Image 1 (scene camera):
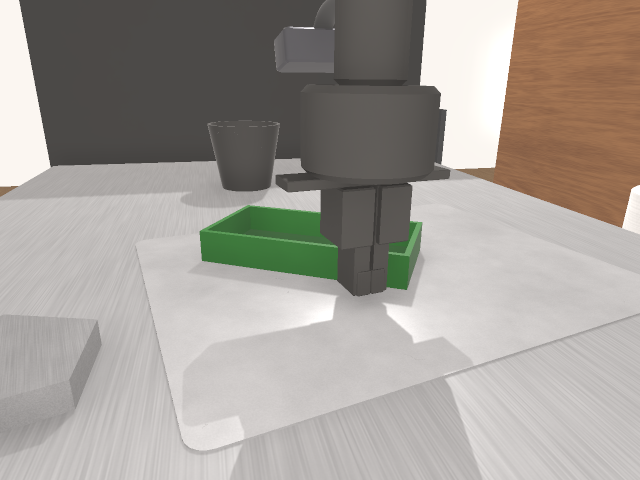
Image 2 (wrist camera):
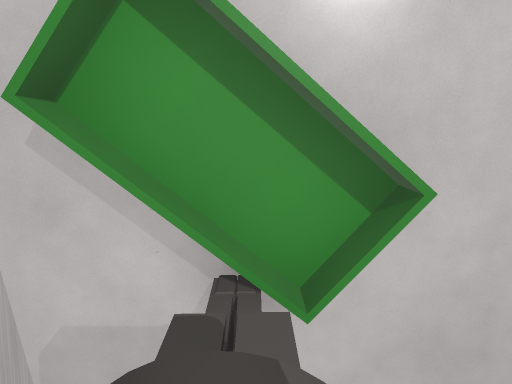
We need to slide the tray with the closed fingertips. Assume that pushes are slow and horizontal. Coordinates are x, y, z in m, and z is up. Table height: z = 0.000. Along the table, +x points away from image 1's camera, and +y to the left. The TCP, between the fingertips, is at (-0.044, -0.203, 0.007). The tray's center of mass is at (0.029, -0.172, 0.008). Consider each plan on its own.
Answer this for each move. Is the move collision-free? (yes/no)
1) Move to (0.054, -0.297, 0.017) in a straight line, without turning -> no
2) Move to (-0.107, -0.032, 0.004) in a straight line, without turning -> no
